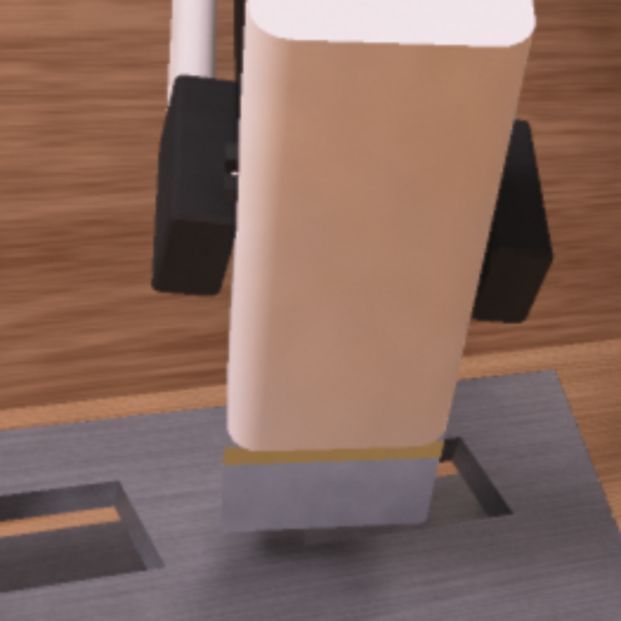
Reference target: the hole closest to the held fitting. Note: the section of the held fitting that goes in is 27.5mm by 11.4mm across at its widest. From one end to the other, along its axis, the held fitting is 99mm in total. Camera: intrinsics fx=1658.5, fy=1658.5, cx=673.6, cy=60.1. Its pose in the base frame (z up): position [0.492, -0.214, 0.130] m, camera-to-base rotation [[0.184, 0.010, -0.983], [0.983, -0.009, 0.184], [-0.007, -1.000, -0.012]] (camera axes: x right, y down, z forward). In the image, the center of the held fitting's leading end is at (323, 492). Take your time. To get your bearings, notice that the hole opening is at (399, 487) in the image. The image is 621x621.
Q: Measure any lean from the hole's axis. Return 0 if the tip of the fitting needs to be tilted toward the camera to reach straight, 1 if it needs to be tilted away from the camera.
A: 0
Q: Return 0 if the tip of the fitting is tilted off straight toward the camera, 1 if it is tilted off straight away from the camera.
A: 1
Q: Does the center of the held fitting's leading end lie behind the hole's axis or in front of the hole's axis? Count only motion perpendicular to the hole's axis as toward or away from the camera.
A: In front
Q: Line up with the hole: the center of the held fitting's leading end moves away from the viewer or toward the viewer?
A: Away
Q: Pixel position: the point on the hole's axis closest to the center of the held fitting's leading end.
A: (412, 452)
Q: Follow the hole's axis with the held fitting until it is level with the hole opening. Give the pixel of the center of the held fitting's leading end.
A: (311, 528)
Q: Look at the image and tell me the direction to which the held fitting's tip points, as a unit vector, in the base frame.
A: [-0.71, -0.09, -0.70]
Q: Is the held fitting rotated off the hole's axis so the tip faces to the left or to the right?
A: Right
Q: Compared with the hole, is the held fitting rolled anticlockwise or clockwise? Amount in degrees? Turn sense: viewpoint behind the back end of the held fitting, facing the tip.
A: Clockwise, 11°
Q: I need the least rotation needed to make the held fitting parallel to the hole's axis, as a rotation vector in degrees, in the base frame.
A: [-4, -5, 5]
